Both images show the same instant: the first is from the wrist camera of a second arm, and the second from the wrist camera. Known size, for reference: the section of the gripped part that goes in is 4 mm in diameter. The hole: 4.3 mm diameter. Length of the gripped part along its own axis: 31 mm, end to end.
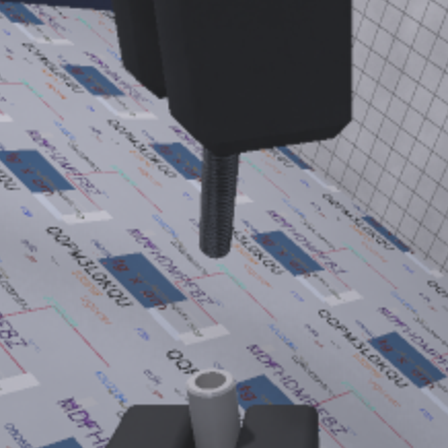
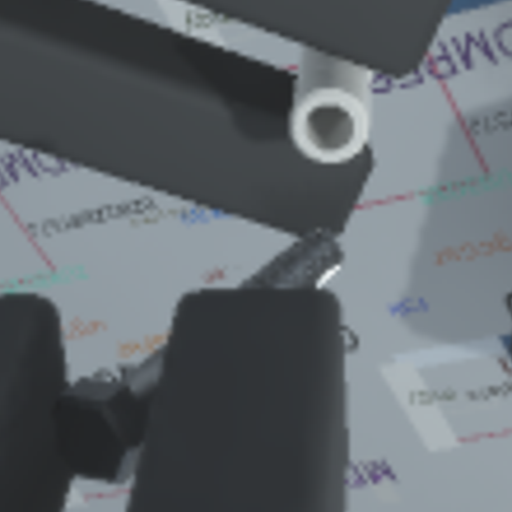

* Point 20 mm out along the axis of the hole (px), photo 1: (191, 242)
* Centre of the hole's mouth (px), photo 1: (210, 380)
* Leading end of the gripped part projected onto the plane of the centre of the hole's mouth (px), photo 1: (230, 375)
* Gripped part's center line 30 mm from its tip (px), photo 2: (97, 434)
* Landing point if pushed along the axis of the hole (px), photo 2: (332, 159)
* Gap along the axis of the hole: 18.9 mm
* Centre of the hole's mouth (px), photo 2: (329, 127)
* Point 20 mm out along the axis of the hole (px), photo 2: (319, 223)

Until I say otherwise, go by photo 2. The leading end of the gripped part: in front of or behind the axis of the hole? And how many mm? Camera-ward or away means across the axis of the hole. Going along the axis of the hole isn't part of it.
Behind, 2.9 mm

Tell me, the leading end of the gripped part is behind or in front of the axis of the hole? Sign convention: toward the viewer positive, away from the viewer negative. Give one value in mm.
-2.9
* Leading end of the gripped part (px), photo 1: (214, 246)

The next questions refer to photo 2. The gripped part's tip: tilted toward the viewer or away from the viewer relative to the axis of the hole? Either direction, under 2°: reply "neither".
Toward

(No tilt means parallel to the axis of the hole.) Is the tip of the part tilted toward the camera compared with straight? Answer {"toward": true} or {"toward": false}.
{"toward": true}
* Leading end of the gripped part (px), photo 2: (323, 251)
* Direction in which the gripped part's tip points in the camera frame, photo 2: [0.45, -0.47, 0.76]
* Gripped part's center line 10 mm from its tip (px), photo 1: (218, 187)
